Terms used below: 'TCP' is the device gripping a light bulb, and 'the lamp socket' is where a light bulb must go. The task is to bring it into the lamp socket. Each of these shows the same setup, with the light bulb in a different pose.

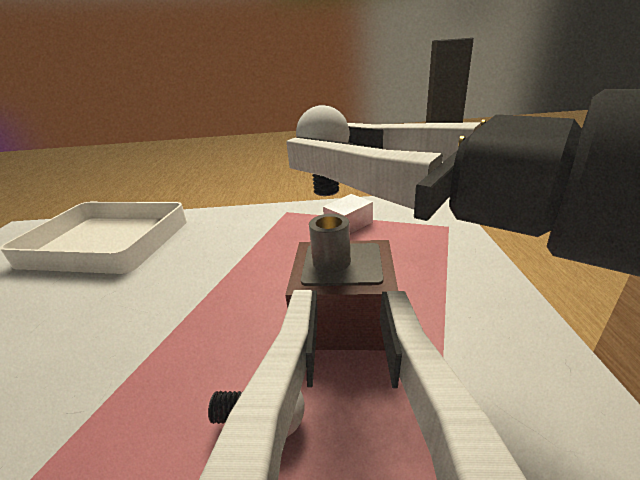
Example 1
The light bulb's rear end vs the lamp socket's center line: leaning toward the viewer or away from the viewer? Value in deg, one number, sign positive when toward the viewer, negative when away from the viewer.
0
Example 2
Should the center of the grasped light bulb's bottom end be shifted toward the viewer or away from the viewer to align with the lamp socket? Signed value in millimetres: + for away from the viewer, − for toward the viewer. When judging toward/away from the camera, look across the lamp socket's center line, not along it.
-0.4
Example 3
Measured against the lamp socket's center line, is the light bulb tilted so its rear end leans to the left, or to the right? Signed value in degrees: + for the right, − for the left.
0
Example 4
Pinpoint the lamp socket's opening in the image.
[328, 222]
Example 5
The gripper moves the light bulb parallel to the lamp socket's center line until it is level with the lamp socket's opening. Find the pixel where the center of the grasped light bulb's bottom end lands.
[328, 222]
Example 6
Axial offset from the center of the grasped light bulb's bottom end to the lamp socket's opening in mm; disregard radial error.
22.2 mm

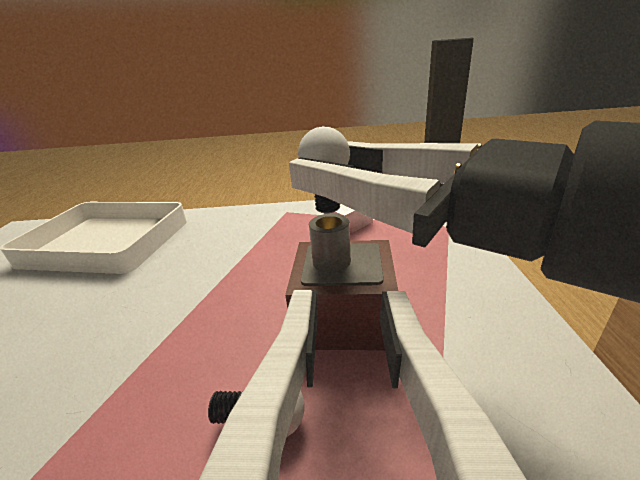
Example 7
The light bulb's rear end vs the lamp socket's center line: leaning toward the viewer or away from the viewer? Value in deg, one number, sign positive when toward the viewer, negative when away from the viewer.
0
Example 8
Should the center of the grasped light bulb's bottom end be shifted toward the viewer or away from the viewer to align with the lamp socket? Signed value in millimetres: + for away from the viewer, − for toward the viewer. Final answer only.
-0.1
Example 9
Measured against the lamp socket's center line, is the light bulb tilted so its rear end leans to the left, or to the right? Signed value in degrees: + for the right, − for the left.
0
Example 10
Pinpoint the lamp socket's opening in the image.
[328, 222]
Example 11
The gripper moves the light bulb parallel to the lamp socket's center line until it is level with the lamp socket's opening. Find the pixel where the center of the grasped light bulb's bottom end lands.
[329, 222]
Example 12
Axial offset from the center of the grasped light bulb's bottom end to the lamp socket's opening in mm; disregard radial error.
10.5 mm

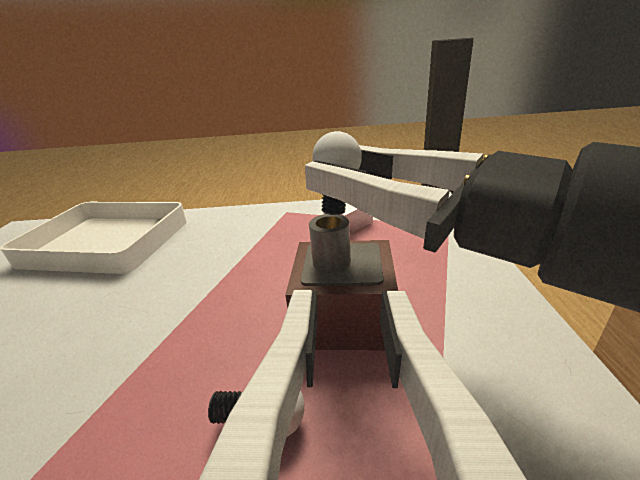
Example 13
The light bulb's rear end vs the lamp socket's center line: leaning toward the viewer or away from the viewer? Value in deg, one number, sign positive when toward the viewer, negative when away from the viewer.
-7
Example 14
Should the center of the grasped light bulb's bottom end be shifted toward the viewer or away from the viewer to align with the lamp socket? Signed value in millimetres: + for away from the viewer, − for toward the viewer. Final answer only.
-4.6
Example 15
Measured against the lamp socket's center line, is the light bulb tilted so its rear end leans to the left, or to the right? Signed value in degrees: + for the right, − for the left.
+7
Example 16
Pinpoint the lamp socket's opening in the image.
[328, 222]
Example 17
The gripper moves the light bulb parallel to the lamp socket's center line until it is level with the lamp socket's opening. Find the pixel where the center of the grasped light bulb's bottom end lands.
[333, 218]
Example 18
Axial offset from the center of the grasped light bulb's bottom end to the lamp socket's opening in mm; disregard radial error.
5.7 mm

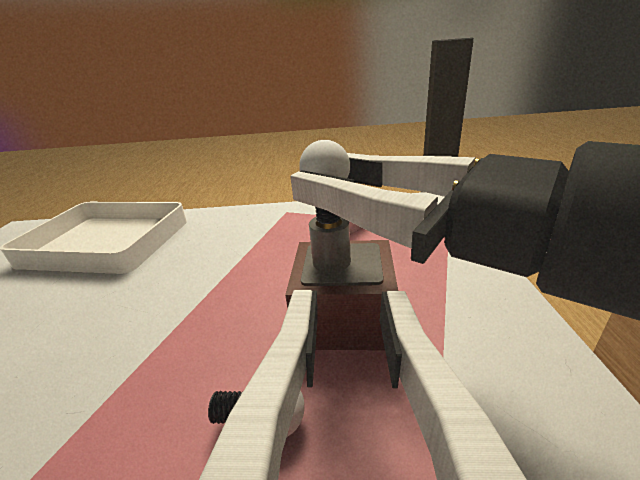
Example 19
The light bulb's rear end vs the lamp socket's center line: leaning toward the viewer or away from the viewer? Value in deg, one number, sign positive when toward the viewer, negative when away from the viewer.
0
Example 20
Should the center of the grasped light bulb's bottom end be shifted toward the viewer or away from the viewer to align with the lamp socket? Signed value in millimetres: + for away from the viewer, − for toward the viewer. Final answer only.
0.0
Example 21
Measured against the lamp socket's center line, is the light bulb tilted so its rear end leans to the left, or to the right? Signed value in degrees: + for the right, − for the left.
0
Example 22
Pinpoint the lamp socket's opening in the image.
[328, 222]
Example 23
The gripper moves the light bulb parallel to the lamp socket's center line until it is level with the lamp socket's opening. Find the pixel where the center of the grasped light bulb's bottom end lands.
[328, 222]
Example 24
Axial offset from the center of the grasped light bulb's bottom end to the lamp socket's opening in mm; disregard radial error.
2.8 mm

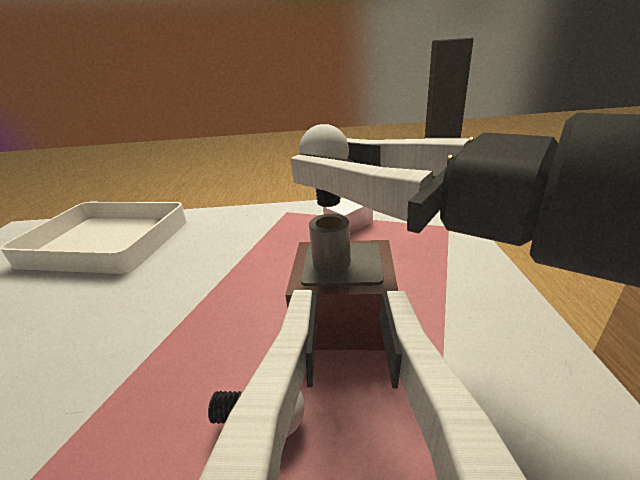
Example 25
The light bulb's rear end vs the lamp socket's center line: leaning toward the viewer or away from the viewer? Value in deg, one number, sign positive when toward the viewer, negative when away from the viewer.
+1
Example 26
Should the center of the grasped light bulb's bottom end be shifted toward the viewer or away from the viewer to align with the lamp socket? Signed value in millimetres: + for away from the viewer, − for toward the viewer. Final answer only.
-10.9
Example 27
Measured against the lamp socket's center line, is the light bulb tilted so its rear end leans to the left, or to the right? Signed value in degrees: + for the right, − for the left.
-1
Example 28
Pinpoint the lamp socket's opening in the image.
[328, 222]
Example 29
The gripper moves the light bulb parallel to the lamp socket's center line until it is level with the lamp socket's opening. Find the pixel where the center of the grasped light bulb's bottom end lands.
[329, 215]
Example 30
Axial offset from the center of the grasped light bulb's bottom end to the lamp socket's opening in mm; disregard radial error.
9.8 mm

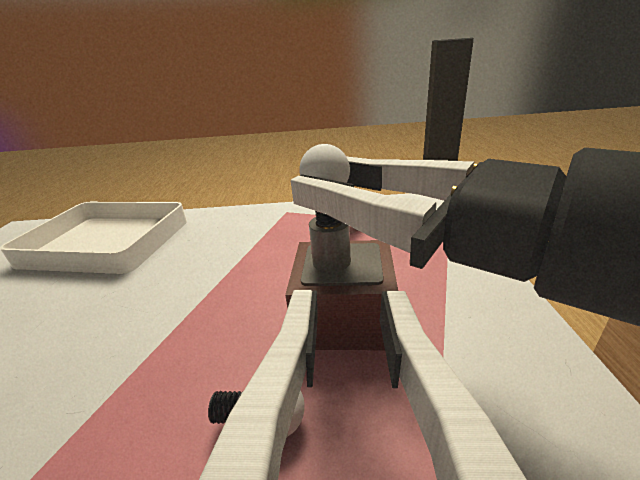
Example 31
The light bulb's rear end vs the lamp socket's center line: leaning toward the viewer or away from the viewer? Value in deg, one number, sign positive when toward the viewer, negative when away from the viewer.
0
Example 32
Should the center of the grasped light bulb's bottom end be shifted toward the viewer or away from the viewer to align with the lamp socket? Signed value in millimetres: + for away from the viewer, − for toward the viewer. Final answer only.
-0.3
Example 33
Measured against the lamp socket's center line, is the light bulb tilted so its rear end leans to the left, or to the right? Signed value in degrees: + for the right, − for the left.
0
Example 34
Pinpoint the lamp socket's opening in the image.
[328, 222]
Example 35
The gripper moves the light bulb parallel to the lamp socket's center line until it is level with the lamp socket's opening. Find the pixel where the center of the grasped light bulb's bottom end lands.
[328, 222]
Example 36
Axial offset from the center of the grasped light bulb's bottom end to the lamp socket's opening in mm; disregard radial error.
0.2 mm

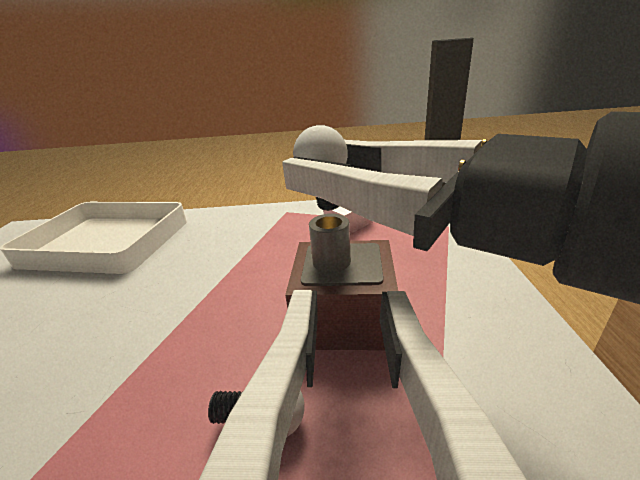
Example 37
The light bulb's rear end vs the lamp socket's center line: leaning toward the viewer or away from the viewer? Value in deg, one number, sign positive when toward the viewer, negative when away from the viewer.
+14
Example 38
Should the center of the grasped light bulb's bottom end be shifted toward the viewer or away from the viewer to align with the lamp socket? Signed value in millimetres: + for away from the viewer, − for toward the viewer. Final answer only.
+1.1
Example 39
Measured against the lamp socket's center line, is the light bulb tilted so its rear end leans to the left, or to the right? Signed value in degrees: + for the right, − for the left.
-6
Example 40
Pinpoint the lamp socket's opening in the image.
[328, 222]
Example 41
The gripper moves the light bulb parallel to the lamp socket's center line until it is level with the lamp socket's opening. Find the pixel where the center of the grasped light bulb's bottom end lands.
[331, 222]
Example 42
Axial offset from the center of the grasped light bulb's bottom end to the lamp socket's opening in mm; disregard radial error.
14.6 mm

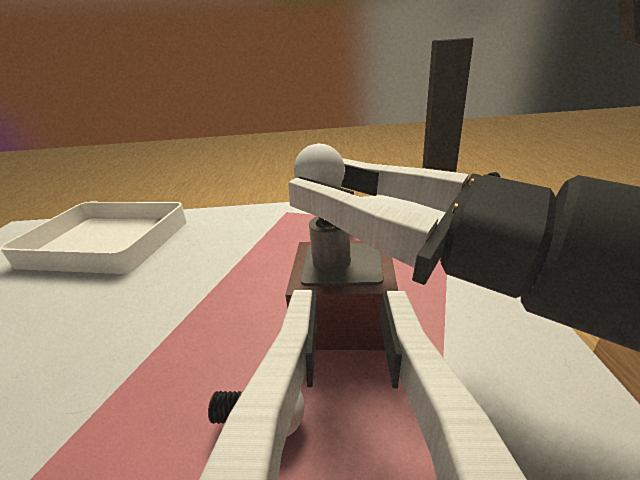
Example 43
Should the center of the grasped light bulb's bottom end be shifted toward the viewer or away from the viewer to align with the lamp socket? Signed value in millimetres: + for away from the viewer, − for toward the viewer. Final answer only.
+1.6
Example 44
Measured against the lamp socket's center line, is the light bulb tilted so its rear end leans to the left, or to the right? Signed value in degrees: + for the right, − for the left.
-9
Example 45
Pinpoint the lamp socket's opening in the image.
[328, 222]
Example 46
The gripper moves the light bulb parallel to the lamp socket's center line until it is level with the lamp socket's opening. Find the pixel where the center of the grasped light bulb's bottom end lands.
[332, 223]
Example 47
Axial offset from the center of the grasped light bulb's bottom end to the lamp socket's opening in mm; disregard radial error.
1.5 mm
